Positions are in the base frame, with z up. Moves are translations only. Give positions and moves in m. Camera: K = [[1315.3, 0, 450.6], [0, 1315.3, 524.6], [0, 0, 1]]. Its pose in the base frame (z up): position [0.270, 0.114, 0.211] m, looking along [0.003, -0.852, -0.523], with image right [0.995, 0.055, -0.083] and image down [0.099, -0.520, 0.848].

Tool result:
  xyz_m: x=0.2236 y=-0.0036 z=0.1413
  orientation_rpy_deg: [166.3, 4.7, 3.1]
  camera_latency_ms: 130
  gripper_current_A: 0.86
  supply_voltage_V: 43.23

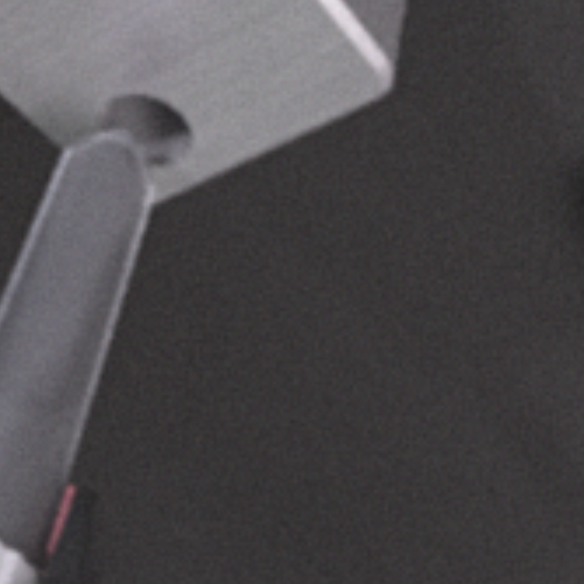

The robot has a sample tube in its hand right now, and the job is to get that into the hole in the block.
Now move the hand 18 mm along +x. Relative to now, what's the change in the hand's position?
x=0.0180 y=0.0000 z=0.0000

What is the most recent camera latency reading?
130 ms

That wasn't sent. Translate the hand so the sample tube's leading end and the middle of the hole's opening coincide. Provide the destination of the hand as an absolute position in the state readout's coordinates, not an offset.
x=0.2267 y=-0.0036 z=0.1393
